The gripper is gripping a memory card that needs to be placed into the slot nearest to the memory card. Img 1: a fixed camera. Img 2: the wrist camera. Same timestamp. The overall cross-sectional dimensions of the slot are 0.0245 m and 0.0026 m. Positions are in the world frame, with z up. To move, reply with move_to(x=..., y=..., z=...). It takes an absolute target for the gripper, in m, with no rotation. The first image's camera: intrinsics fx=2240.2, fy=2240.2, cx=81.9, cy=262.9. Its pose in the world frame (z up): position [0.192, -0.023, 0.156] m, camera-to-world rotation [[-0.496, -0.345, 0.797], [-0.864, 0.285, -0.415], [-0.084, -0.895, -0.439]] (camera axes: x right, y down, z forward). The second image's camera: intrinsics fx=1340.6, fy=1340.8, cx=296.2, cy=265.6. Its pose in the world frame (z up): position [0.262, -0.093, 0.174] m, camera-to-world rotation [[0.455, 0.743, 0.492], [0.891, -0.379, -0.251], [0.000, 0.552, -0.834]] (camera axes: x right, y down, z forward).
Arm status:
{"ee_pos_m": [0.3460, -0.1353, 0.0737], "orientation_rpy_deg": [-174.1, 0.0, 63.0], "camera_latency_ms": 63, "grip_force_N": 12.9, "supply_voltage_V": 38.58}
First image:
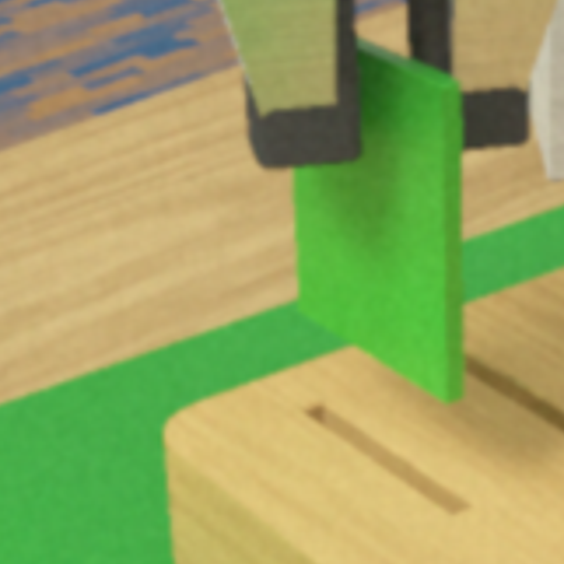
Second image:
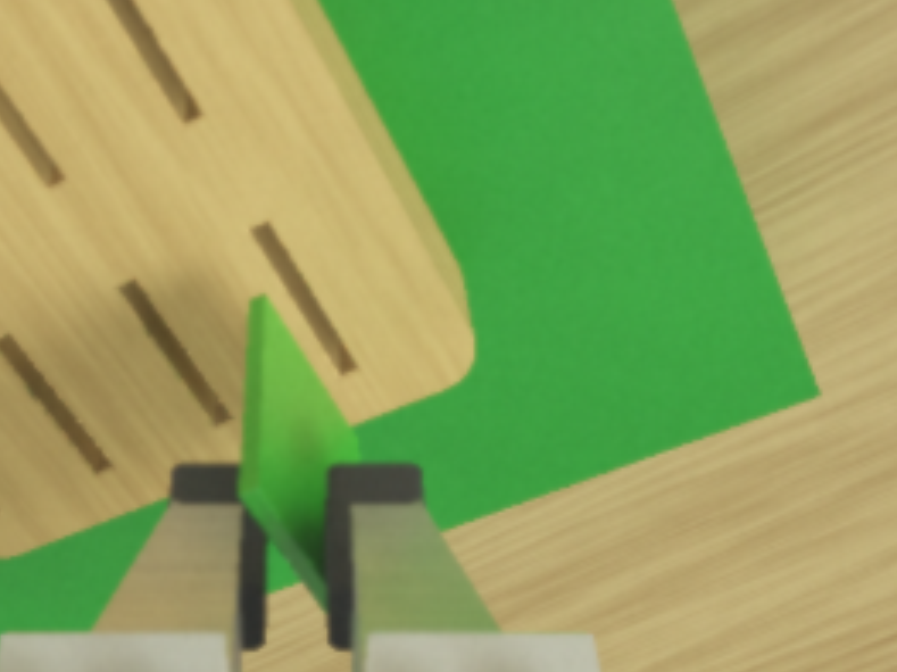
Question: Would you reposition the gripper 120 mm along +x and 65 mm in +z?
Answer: move_to(x=0.4660, y=-0.1353, z=0.1387)
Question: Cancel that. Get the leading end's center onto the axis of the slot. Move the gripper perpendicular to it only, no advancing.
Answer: move_to(x=0.3436, y=-0.1340, z=0.0737)
